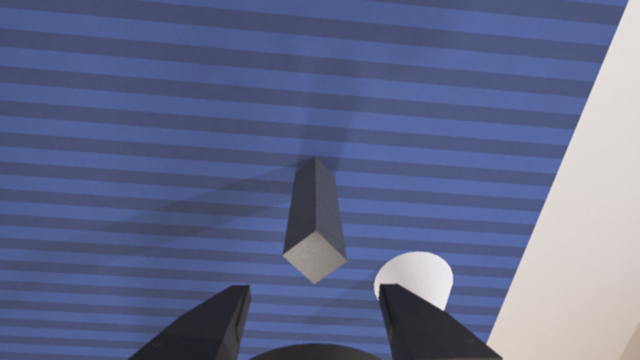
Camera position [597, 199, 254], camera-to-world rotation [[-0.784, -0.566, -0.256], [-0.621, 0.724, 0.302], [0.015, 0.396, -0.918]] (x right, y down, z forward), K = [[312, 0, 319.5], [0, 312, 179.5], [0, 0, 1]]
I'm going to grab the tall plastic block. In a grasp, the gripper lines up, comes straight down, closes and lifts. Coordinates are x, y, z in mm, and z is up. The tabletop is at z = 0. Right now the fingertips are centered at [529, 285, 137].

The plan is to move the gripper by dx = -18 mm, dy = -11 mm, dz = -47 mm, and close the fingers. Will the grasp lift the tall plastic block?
No.
